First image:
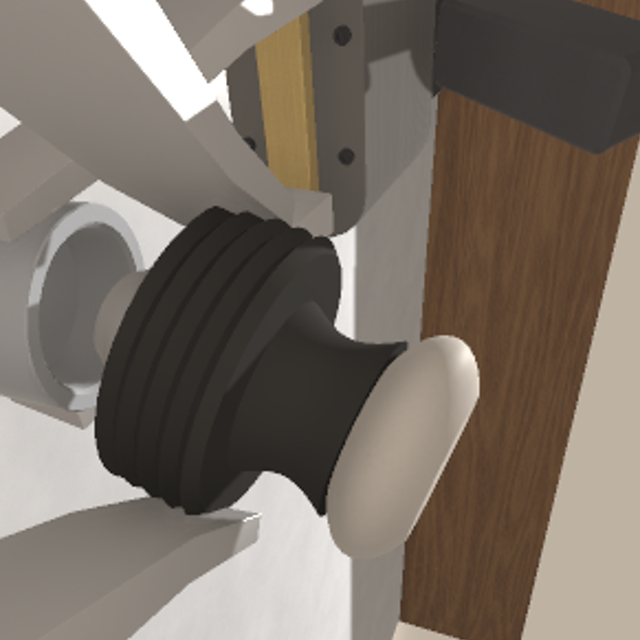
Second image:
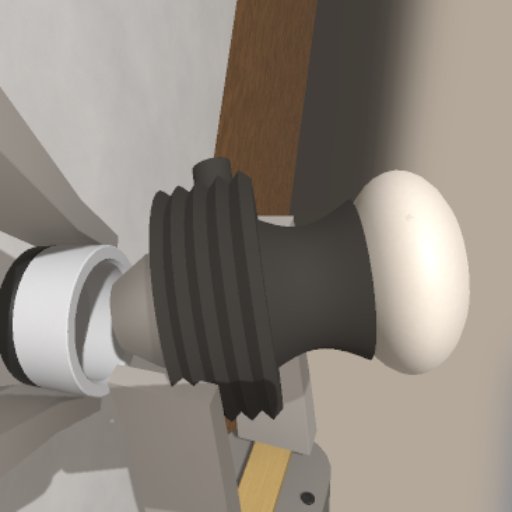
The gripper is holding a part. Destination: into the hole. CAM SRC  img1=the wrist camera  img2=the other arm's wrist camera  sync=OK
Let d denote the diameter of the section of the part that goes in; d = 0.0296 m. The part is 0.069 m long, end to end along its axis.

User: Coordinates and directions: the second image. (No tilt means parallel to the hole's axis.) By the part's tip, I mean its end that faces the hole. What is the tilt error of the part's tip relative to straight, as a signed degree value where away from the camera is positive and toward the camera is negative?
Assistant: -8°
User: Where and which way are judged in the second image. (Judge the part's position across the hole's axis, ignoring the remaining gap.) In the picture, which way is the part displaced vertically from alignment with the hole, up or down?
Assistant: Up
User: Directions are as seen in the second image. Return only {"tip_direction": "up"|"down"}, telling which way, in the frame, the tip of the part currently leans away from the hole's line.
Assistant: {"tip_direction": "down"}
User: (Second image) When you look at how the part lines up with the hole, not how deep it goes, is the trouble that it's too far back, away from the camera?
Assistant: No
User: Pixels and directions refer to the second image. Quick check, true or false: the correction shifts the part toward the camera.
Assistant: False
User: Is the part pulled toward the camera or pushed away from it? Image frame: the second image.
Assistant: pulled
